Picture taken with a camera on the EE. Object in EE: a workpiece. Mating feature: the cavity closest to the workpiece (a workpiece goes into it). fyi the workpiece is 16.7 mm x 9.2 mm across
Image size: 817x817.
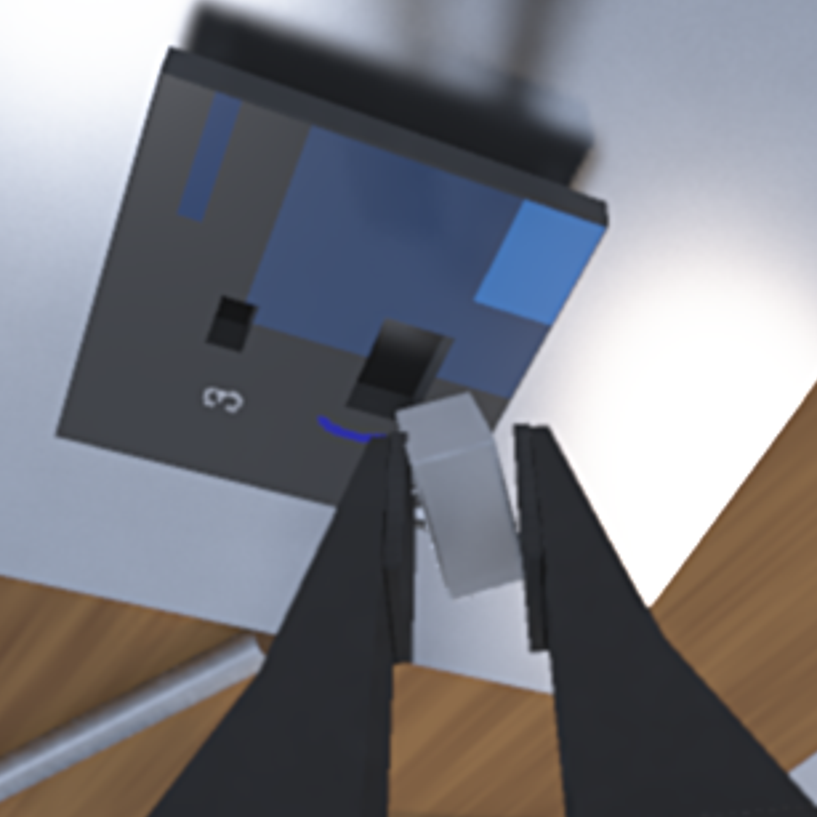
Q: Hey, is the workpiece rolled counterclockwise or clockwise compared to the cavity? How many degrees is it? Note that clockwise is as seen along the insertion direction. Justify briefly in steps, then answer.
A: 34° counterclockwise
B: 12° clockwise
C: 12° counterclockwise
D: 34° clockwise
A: Across its leading end, its midline runs from (412, 474) to (484, 454)
Matched to the cavity, that would run from (413, 453) to (483, 474)
So it's rolled about 34° counterclockwise
Answer: A
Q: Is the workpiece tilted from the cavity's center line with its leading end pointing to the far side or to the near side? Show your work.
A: If it were straight, the workpiece would be seen about 45° from end-on
It's seen about 17° from end-on
Its back end leans 45 - 17 = 28° to the near side, so its leading end points to the far side
Answer: Far side
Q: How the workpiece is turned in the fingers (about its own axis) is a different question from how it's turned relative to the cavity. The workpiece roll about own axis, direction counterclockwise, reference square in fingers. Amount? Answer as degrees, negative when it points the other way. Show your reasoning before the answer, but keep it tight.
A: Across its leading end, its midline runs from (412, 474) to (484, 454)
Square in the fingers, that would run from (411, 468) to (485, 460)
So it's rolled about 10° counterclockwise
Answer: 10
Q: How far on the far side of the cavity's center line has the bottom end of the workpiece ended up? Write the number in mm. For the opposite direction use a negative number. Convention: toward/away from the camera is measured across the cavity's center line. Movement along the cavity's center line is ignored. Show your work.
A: Leading end at (448, 464), cavity at (398, 373)
Gap along the axis ≈ 21.2 mm
Pushed straight in, it lands at (451, 354)
Its miss has a component of 21.2 px to the near side
Scale that way ≈ 5.5 px/mm
Offset = 21.2 / 5.5 = 3.9 mm
Answer: -3.9
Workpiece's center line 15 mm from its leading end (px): (463, 500)
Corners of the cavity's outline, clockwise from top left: (385, 317), (455, 338), (411, 425), (344, 406)
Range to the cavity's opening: 18.5 cm
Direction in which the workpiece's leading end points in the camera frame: [-0.23, -0.20, 0.95]
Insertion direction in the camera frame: [-0.08, -0.65, 0.76]
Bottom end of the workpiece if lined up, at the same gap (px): (390, 483)
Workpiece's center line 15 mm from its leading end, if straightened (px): (446, 555)
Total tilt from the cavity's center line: 30°
